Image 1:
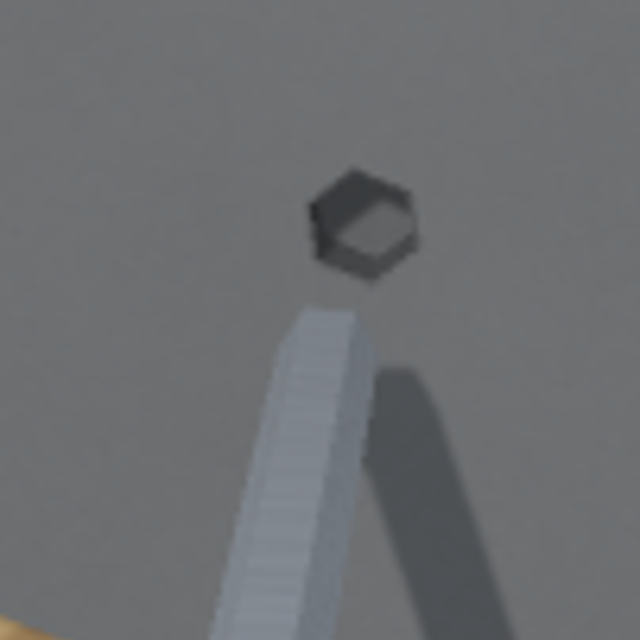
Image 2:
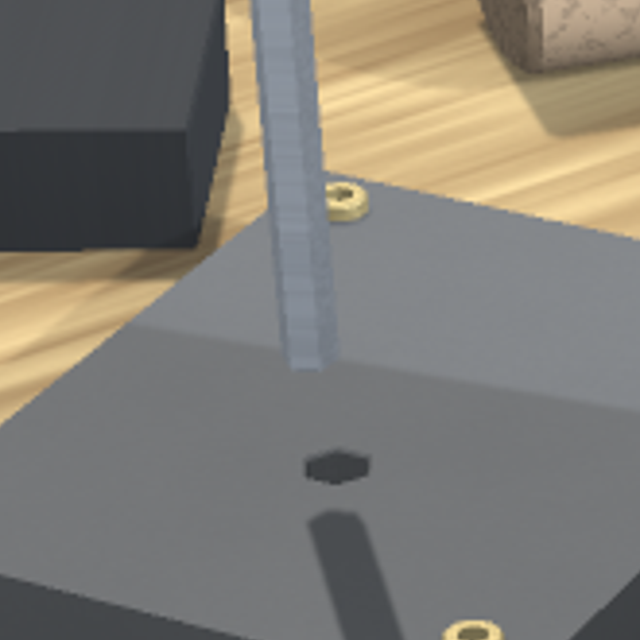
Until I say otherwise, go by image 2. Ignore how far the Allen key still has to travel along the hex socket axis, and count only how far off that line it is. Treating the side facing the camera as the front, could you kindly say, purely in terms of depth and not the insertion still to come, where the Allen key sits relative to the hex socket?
In front of it

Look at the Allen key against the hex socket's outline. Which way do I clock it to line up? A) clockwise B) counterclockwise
A

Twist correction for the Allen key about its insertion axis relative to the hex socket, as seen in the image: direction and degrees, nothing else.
clockwise 19.5°

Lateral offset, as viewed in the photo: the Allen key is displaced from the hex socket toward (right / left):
Left

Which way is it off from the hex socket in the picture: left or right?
Left

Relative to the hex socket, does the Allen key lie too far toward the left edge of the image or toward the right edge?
It lies too far toward the left edge.

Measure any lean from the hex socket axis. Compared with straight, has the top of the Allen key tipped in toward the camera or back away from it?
It has tipped 4.5 degrees in toward the camera.
